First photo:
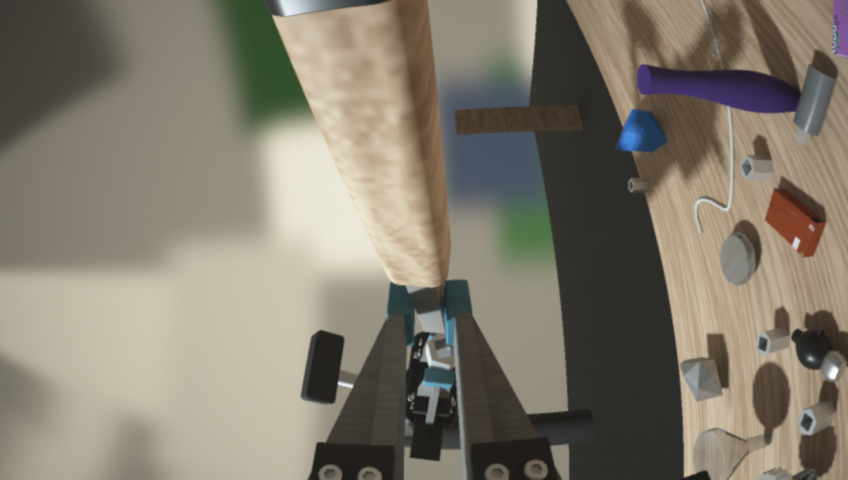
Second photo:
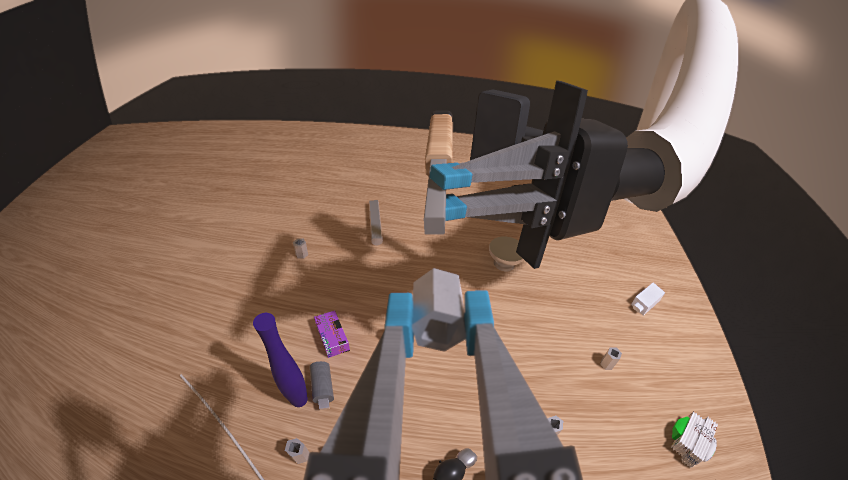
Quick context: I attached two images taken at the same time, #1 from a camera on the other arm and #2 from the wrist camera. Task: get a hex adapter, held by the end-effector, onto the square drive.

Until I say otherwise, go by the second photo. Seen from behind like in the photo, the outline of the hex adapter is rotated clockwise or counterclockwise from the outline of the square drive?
clockwise
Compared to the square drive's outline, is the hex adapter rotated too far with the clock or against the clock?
with
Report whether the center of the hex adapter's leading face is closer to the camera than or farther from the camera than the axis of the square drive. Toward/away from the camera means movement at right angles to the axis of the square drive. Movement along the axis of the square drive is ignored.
farther
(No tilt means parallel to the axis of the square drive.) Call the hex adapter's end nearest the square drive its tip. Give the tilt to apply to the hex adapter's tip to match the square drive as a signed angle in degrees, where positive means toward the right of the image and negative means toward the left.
+3°
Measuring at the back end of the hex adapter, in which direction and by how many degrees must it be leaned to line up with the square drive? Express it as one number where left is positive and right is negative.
+3°
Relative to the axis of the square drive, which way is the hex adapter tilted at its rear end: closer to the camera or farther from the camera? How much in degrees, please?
closer, 7°
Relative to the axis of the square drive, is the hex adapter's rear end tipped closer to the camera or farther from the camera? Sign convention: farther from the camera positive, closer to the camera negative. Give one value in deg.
-7
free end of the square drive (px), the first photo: (436,321)
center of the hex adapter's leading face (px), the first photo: (445,347)
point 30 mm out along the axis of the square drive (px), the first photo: (440,338)
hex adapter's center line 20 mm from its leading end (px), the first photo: (442,356)
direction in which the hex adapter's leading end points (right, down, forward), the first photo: [0.02, -0.51, -0.86]
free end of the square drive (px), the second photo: (434,226)
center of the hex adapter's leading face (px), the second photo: (438,288)
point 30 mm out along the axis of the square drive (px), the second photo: (431,269)
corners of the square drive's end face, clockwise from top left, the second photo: (423,217), (444,217), (444,234), (424,234)
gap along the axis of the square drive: 38.2 mm
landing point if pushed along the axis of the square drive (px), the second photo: (441,230)
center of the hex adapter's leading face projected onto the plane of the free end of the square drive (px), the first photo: (441,329)
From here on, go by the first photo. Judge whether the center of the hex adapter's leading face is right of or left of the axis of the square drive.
right
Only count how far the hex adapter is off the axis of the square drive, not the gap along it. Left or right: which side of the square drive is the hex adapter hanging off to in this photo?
right
